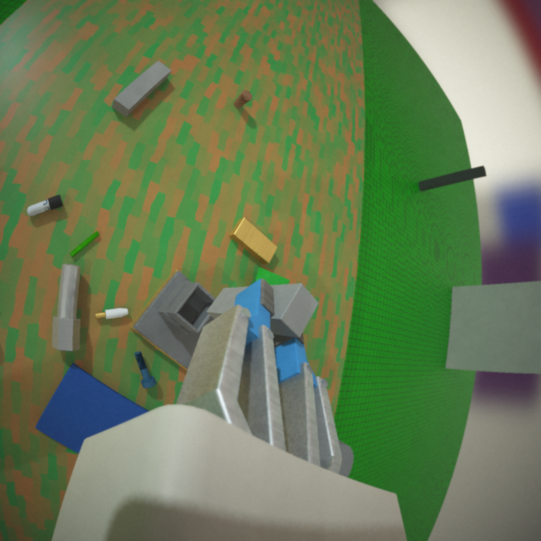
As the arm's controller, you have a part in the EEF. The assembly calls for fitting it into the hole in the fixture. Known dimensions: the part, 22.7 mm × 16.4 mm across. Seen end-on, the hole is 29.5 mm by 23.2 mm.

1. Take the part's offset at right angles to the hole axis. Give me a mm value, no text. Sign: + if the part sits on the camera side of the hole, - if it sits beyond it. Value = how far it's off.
-1.9

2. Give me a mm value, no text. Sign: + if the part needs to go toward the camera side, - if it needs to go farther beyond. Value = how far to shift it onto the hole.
1.9

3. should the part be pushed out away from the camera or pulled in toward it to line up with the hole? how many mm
pulled in toward the camera, 1.9 mm

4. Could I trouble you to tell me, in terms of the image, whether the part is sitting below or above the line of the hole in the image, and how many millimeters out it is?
Above, 2.6 mm

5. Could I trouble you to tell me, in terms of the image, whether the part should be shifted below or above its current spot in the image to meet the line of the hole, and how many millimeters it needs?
Below, 2.6 mm
